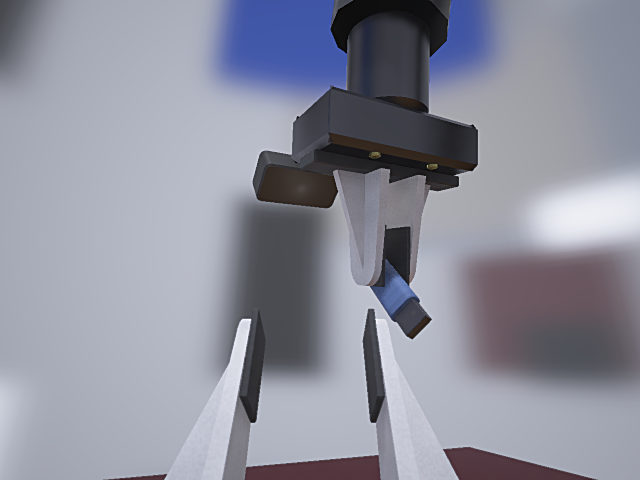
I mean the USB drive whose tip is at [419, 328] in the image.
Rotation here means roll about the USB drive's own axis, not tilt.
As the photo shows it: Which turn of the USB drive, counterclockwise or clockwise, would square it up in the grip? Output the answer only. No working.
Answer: counterclockwise
